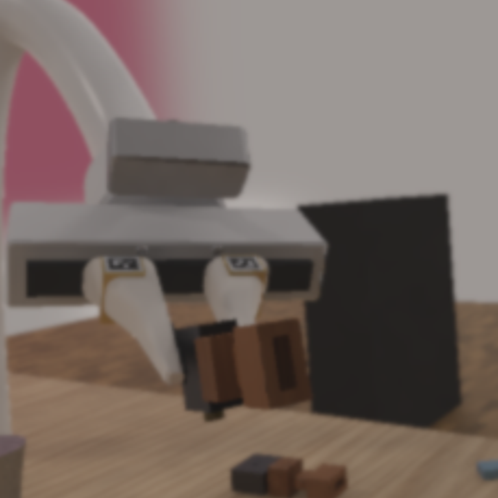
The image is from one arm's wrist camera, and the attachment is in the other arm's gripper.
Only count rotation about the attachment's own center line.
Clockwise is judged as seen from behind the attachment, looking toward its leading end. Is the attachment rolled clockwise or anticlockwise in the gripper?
clockwise

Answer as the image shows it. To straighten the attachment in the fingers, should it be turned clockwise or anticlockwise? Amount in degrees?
clockwise, 7 deg

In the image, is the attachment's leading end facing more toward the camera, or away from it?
toward

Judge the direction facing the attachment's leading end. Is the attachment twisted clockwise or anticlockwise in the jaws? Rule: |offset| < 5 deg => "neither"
anticlockwise
